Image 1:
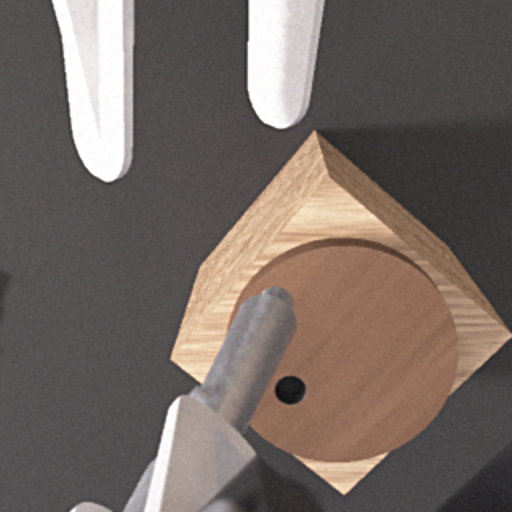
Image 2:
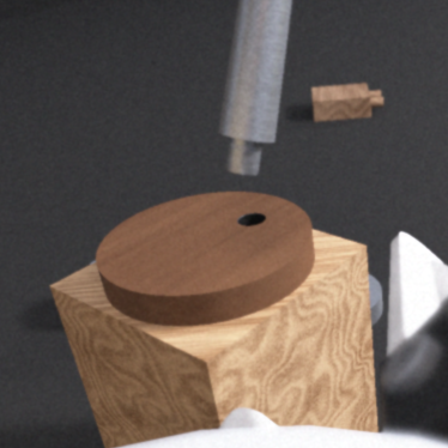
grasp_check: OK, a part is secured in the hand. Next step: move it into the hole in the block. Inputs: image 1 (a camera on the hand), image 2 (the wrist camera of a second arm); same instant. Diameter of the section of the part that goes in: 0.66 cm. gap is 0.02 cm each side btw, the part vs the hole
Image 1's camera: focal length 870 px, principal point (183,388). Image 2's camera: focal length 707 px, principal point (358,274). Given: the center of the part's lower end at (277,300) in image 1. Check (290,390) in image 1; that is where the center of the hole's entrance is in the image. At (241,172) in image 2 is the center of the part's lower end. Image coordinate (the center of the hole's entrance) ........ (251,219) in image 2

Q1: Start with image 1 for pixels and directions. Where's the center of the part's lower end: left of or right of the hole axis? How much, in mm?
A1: Left, 2 mm

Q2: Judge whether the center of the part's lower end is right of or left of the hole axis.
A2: Left

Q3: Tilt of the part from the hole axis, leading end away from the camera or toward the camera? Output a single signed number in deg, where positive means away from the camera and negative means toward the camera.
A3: -15

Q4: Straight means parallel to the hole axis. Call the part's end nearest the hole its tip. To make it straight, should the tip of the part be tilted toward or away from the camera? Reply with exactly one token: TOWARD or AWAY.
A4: AWAY

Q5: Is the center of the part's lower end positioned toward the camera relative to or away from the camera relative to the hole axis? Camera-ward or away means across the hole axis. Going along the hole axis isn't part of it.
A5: Toward

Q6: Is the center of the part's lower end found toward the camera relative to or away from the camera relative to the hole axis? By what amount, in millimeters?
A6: Toward, 30 mm

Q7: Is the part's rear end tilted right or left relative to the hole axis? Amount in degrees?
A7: Left, 15°

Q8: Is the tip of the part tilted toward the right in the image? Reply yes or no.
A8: yes
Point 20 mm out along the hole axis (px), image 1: (291,427)
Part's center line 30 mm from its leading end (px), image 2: (263,18)
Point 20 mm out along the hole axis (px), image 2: (240,146)
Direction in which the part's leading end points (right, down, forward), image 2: [-0.18, 0.95, 0.26]
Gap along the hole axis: 26 mm
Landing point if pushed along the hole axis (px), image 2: (258,278)
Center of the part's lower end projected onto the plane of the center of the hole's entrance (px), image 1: (277,265)

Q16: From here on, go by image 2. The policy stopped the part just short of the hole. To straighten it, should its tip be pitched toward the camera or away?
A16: Its tip should be pitched away from the camera.
